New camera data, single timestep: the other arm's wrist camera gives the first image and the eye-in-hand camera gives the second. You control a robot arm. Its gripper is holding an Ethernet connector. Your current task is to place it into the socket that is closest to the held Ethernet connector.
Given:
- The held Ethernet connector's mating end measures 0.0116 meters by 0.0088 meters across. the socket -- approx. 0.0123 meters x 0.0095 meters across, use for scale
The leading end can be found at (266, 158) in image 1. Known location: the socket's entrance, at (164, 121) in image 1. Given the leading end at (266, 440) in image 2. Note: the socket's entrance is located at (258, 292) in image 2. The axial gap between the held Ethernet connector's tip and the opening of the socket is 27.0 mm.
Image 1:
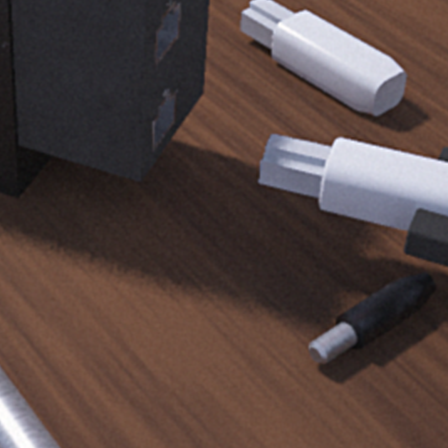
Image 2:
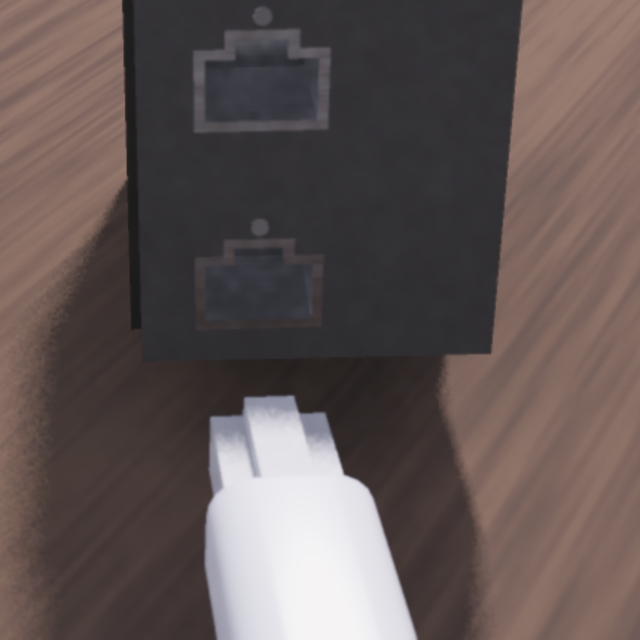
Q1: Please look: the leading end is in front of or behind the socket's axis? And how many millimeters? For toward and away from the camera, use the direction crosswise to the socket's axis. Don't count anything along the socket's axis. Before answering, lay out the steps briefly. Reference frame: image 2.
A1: Image 2: leading end at (266, 440), socket at (258, 292)
Image 1: leading end at (266, 158), socket at (164, 121)
Let g be the gap along the axis, d the offset away from image 2's camera, and s the offset to the right in image 2
s ≈ -1.3 mm
In image 2 it looks 15.1 mm out along the axis: 0.52 g + 0.86 d + 0.01 s = 15.1
In image 1 it looks 25.8 mm out along the axis: 0.95 g + 0.21 d + 0.21 s = 25.8
Solving: g = 27.2 mm, d = 1.1 mm
Answer: 1.1 mm behind

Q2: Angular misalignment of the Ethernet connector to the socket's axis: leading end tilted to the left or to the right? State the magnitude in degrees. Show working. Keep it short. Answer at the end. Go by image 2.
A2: Leading end at (266, 440)
20 mm back along its center line: (296, 567)
If it were straight, that would be at (282, 568)
The difference has a component of 13.6 px to the right
At about 10.91 px/mm, that's 13.6 / 10.91 = 1.2 mm
Its back end leans asin(1.2 / 20) = 3° that way, so its leading end points to the left
Answer: 3 degrees left

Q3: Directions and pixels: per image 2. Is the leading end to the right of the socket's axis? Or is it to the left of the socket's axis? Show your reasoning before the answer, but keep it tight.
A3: Leading end at (266, 440), socket at (258, 292)
Gap along the axis ≈ 27.0 mm
Pushed straight in, it lands at (249, 303)
Its miss has a component of 11.1 px to the left
Scale that way ≈ 8.65 px/mm
Offset = 11.1 / 8.65 = 1.3 mm
Answer: left

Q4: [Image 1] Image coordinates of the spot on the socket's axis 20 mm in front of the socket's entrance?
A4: (240, 142)

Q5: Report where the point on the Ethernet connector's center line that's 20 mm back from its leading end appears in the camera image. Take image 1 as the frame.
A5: (348, 178)

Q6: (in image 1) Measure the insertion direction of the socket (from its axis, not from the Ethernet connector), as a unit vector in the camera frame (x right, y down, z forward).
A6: [-0.90, -0.26, 0.35]

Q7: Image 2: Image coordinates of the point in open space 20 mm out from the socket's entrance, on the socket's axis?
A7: (272, 389)

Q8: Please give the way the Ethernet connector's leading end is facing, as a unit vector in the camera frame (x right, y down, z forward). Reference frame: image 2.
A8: [-0.06, -0.47, 0.88]

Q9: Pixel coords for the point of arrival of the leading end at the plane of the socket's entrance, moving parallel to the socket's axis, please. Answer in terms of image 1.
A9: (162, 128)

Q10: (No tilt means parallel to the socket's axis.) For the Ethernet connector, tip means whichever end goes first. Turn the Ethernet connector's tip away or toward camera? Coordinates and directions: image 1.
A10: away

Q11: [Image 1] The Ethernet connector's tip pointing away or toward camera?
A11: toward
